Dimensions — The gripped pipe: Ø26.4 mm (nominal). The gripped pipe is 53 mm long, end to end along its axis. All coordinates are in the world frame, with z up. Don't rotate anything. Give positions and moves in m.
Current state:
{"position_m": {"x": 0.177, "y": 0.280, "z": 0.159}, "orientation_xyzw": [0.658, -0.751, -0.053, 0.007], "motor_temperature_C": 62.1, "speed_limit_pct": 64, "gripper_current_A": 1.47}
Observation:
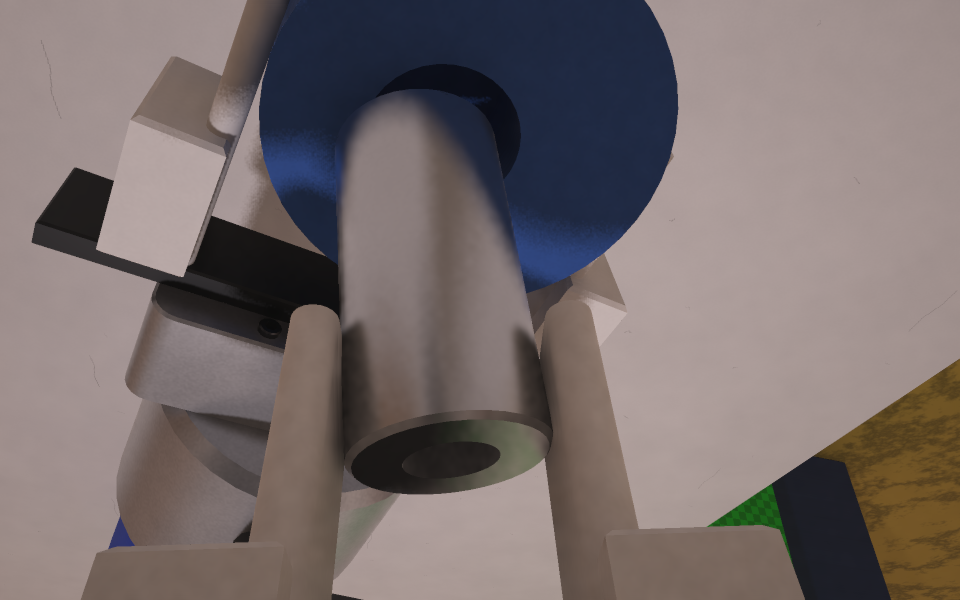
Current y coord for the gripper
0.280 m
